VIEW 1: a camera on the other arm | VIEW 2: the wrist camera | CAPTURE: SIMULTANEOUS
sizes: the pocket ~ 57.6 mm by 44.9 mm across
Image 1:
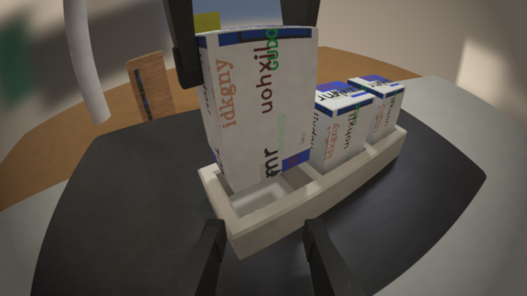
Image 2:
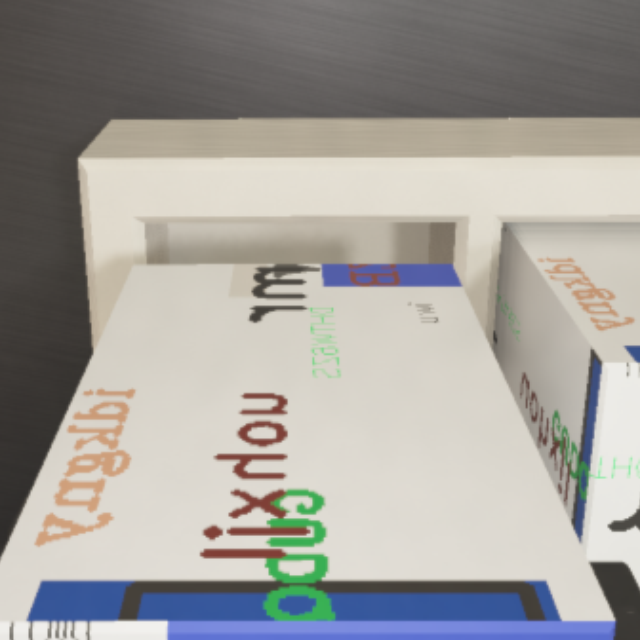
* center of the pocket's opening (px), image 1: (262, 176)
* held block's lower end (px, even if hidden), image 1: (258, 158)
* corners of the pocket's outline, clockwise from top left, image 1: (214, 172), (279, 147), (314, 178), (240, 216)
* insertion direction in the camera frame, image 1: [0.05, 0.80, 0.60]
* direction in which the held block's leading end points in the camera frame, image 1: [0.05, 0.80, 0.60]
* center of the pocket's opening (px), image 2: (300, 337)
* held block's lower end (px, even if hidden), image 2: (293, 370)
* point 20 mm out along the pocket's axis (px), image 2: (301, 389)
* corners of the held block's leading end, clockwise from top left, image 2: (138, 266), (447, 265), (436, 466), (150, 466)
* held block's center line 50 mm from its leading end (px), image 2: (293, 568)
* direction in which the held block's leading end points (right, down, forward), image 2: [0.00, -0.32, 0.95]
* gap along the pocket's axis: 1.59 cm
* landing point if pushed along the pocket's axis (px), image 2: (292, 330)
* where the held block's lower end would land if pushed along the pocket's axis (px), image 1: (260, 175)
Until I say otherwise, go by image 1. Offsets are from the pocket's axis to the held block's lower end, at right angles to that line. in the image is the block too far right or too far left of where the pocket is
too far left
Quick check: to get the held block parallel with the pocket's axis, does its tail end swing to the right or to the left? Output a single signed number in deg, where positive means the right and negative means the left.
0
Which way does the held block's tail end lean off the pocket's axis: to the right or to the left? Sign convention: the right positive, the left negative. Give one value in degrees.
0
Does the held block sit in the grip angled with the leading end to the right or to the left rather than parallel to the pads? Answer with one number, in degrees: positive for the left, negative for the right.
0
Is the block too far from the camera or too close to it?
Too far from the camera, by 0.8 mm.
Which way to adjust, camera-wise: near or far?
Near.
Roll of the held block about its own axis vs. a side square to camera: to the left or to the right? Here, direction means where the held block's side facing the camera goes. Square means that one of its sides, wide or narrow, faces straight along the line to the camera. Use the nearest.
right
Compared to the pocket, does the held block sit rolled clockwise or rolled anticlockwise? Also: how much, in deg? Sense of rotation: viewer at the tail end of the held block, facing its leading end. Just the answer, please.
0 deg
